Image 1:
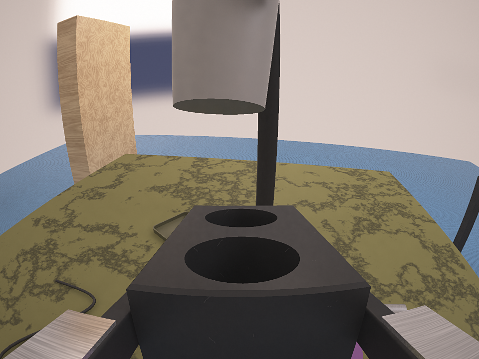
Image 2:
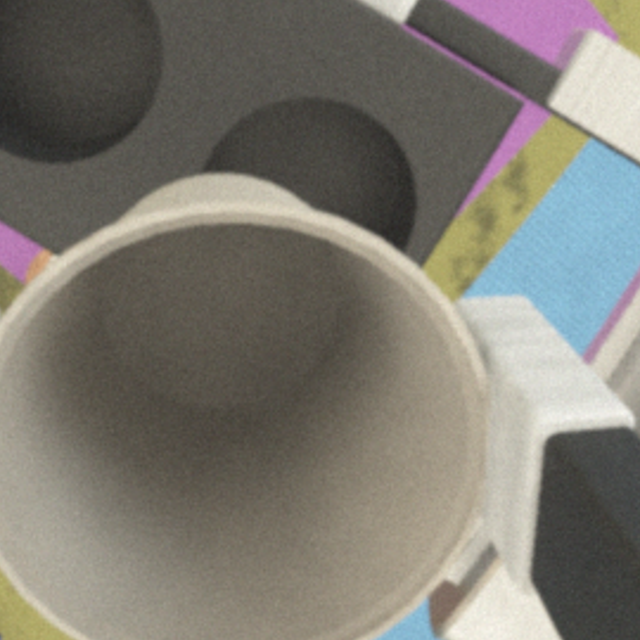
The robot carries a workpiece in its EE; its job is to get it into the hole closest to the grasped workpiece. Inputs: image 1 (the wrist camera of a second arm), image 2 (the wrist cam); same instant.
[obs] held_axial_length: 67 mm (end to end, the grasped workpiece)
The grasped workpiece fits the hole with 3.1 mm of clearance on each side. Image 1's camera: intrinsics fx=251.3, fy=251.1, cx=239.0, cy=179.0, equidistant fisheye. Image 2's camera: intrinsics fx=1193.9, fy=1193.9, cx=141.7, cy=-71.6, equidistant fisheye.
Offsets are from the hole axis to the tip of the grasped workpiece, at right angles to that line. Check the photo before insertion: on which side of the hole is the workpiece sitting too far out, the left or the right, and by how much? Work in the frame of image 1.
The left, 9 mm
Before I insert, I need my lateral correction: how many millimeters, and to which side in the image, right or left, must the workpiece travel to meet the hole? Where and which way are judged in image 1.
9 mm, right
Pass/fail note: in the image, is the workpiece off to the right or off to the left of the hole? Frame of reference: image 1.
Off to the left
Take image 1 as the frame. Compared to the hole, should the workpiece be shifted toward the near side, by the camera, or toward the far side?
Toward the near side, 15 mm.
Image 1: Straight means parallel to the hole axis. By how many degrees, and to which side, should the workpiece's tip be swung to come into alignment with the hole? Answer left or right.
2 degrees, right
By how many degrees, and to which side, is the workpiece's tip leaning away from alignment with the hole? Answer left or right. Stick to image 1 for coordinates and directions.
2 degrees, left
